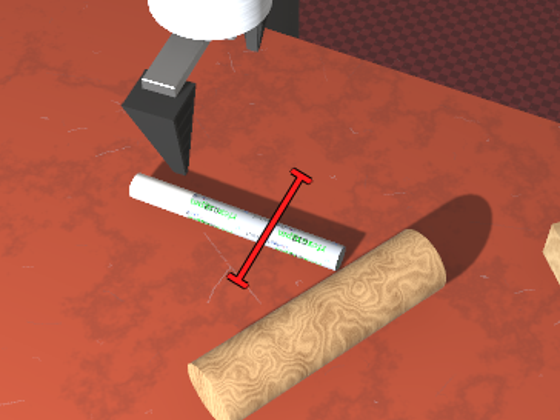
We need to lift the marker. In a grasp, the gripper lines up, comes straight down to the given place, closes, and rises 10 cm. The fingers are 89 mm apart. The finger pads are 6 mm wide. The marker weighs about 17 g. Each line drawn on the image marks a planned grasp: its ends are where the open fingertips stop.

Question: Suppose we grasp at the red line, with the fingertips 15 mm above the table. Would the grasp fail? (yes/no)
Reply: yes
